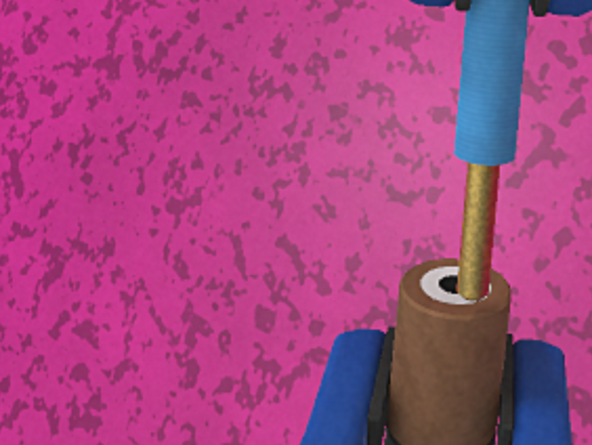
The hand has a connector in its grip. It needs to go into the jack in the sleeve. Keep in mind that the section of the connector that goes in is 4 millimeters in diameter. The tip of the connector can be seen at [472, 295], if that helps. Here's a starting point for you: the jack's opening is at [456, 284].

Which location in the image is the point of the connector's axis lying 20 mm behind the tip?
[486, 138]
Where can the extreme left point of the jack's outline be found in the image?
[438, 283]
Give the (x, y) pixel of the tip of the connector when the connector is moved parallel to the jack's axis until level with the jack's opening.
[470, 315]
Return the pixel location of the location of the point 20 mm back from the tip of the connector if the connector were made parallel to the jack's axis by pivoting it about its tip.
[488, 138]
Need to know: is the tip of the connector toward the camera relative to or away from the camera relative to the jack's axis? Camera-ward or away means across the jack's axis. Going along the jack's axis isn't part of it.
Toward
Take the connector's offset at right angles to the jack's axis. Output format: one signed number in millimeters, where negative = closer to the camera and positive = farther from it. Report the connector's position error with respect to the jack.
-6.8
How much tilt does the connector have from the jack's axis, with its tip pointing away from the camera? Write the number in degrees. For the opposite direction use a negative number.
-1
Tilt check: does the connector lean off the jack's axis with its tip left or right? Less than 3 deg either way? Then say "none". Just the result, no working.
none
